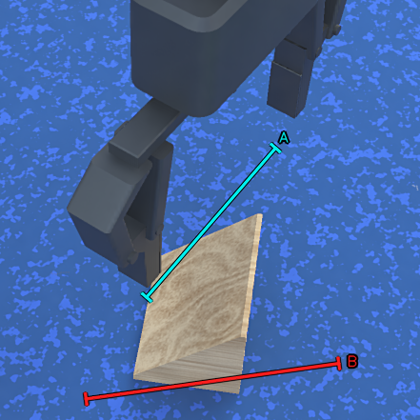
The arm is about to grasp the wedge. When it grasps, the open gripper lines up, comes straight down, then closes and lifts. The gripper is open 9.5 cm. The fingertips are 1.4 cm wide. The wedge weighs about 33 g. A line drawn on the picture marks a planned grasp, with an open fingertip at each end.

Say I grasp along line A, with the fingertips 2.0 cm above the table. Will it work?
No
